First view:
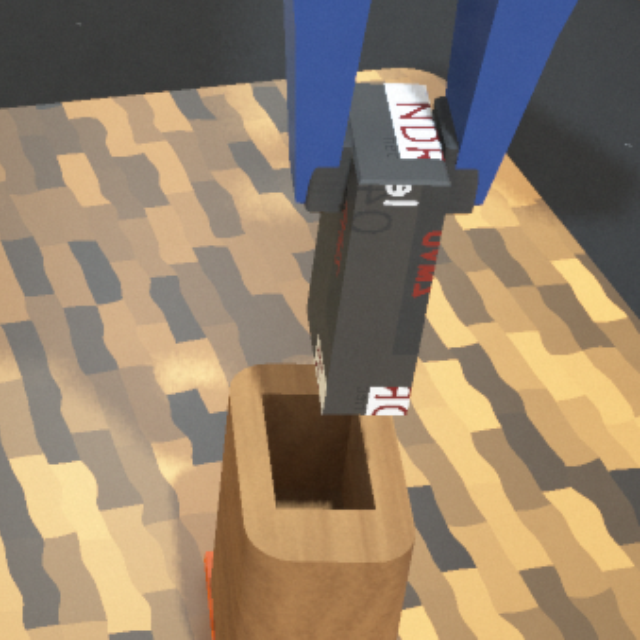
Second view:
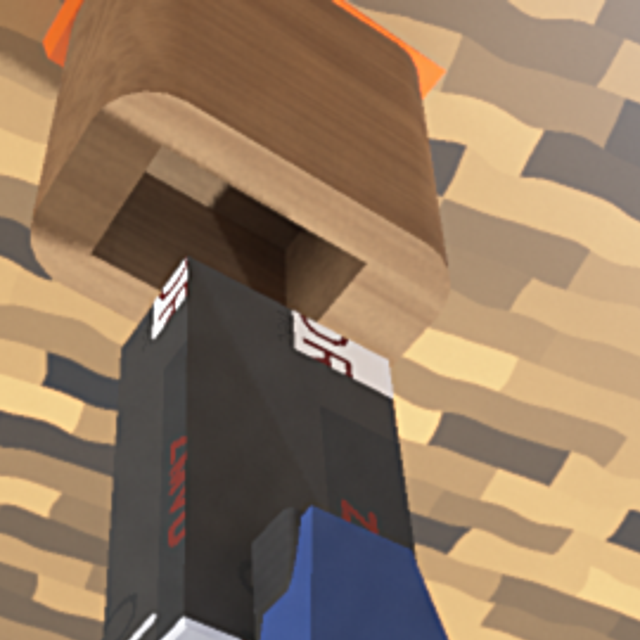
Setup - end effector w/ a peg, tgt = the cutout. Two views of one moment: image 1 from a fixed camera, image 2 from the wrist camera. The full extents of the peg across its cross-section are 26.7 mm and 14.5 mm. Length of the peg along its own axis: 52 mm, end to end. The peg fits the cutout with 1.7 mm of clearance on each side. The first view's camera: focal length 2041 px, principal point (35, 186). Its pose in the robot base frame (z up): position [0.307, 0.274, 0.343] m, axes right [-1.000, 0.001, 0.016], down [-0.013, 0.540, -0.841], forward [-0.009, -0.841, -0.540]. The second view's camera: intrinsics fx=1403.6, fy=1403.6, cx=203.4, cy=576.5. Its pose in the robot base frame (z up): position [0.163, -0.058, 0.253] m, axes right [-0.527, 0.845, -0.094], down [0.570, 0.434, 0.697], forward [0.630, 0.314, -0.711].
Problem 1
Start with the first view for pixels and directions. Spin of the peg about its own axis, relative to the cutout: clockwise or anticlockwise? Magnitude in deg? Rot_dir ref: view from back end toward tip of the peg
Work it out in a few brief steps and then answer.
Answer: Across its tip, its midline runs from (316, 362) to (392, 363)
Matched to the cutout, that would run from (316, 362) to (392, 363)
So it's rolled about 0°
Answer: 0 degrees
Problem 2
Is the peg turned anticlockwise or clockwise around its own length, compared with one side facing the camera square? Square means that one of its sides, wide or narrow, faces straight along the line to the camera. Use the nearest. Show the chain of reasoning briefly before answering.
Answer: Across its tip, its midline runs from (316, 362) to (392, 363)
Square to the camera, that would run from (316, 356) to (392, 369)
So it's rolled about 13° anticlockwise
Answer: Anticlockwise
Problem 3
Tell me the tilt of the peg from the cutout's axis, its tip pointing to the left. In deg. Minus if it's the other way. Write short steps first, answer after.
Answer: Tip at (354, 363)
50 mm back along its center line: (391, 139)
If it were straight, that would be at (388, 133)
The difference has a component of 4.3 px to the right
At about 6.25 px/mm, that's 4.3 / 6.25 = 0.7 mm
Its back end leans asin(0.7 / 50) = 1° that way, so its tip points to the left
Answer: 1
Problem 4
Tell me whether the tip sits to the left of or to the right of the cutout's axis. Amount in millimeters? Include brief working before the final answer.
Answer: Tip at (354, 363), cutout at (316, 450)
Gap along the axis ≈ 22.7 mm
Pushed straight in, it lands at (341, 455)
Its miss has a component of 24.8 px to the right
Scale that way ≈ 5.5 px/mm
Offset = 24.8 / 5.5 = 4.5 mm
Answer: Right, 4.5 mm
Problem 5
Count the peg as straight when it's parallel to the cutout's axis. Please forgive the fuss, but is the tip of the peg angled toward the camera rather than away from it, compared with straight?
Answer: No
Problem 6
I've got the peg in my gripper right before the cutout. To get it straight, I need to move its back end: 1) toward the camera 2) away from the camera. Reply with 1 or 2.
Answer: 2
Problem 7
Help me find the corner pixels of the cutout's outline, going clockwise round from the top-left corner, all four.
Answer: (261, 393), (355, 394), (376, 509), (276, 508)
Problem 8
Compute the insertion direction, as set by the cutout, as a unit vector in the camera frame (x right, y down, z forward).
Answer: [-0.02, 0.80, 0.60]
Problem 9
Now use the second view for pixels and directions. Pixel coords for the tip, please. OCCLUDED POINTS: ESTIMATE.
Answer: (255, 351)
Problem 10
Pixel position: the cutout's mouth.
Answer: (228, 258)
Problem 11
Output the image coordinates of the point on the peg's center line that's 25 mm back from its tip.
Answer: (261, 505)
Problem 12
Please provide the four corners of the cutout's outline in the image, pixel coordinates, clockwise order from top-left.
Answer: (162, 145), (367, 263), (287, 358), (90, 253)
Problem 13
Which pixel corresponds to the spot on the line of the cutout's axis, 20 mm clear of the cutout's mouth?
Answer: (225, 356)
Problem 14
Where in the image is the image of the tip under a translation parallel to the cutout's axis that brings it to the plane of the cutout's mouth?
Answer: (256, 238)
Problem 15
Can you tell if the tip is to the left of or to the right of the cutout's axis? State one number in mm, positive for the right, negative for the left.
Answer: 3.4
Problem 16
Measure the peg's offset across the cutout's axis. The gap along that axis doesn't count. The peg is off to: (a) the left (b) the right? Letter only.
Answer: b
